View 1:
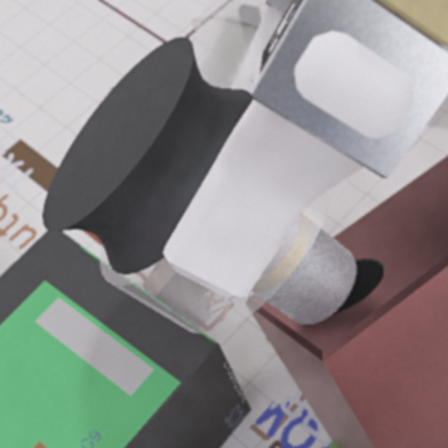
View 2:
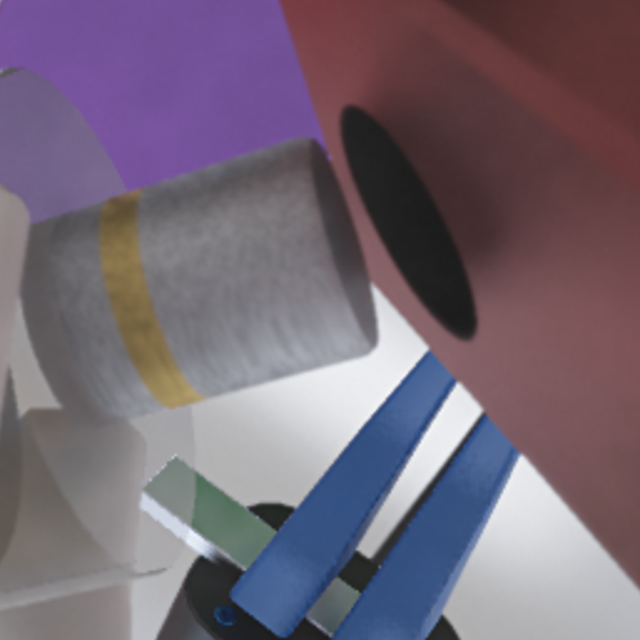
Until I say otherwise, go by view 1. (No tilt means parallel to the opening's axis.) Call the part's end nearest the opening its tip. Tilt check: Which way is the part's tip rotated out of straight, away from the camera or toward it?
The tip is rotated 10.0° away from the camera.
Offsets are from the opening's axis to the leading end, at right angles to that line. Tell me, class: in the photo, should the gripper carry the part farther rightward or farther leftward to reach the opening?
It should carry it farther rightward.
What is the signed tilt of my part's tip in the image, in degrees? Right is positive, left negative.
19.7°
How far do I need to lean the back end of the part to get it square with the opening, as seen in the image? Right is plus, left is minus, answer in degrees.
19.7°
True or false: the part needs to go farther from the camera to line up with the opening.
True
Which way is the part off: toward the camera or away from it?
Toward the camera, 3.6 mm.
